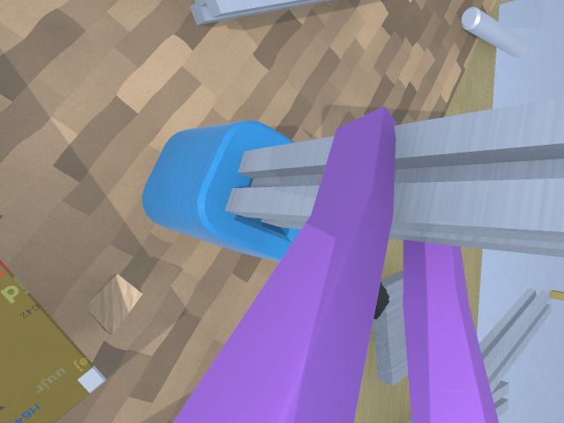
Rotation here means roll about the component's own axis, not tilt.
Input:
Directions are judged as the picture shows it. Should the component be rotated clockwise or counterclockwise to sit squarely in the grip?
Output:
Clockwise

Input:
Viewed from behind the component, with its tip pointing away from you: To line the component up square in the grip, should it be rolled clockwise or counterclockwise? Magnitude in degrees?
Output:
Clockwise, 21 degrees
